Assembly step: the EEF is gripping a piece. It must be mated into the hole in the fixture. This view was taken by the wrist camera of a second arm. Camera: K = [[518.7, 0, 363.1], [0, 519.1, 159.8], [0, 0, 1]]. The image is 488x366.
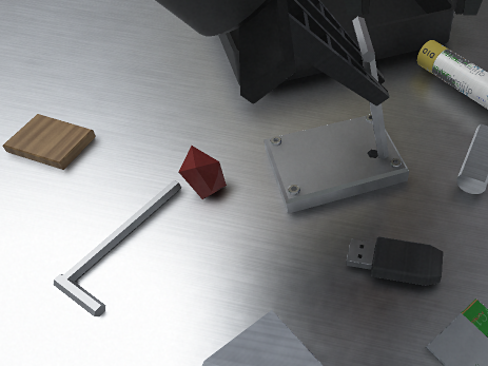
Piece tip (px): (383, 155)
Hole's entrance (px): (373, 153)
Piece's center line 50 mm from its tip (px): (372, 82)
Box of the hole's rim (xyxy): [367, 149, 379, 158]
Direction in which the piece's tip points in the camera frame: [0.13, 0.65, 0.75]
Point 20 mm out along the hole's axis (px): (375, 126)
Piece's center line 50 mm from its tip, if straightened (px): (391, 80)
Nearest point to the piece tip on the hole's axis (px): (373, 151)
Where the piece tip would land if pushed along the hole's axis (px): (383, 157)

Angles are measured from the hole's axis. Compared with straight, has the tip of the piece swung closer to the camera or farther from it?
farther

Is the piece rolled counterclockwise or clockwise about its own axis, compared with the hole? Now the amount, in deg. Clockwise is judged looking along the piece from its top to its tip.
Can't tell exactly from this view: probably between 29° clockwise and 1° counterclockwise. I'd look again from closer, or from another side.

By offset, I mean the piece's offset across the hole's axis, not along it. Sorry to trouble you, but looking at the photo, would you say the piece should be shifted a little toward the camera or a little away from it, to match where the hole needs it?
away

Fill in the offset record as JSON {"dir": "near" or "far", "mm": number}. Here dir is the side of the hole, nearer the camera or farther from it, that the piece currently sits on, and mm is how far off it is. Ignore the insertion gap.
{"dir": "near", "mm": 2}

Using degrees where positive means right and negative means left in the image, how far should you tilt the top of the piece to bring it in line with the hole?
10°

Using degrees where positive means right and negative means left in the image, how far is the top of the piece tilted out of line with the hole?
-10°

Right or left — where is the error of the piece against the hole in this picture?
Right

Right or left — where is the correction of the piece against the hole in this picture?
Left
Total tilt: 10°
